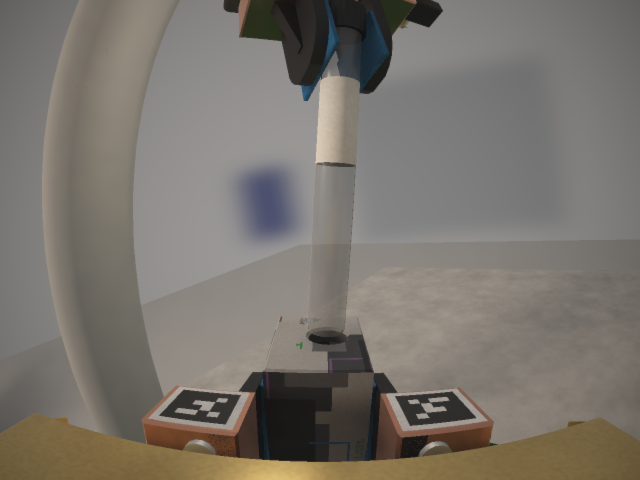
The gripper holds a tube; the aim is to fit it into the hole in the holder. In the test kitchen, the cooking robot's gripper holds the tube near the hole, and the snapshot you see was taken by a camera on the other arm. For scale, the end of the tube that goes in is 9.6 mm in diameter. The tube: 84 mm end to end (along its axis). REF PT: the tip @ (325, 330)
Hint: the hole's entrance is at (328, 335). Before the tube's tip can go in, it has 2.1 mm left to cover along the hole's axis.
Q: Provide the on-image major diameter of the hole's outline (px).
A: 39 px
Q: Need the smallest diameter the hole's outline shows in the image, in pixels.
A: 15 px
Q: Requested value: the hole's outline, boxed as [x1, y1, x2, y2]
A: [308, 328, 347, 343]
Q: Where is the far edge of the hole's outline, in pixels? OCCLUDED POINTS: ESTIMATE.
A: (328, 327)
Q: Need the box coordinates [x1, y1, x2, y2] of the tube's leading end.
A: [309, 324, 342, 337]
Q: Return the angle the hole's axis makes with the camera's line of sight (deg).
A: 66°
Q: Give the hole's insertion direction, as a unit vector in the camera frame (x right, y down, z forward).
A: [-0.01, 0.99, 0.16]
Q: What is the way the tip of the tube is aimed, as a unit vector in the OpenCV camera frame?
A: [-0.06, 0.99, 0.14]
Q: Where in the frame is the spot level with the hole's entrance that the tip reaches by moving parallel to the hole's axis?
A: (325, 338)
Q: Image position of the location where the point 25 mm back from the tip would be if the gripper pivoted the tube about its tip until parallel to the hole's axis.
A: (326, 233)
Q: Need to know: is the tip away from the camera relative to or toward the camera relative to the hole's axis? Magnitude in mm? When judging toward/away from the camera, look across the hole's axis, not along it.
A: toward, 1.8 mm
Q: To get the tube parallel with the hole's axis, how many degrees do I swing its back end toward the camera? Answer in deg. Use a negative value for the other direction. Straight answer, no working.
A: 1
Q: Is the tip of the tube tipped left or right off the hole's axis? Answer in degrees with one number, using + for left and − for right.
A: 3
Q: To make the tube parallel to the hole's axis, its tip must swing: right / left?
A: right
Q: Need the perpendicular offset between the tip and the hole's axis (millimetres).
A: 1.9 mm
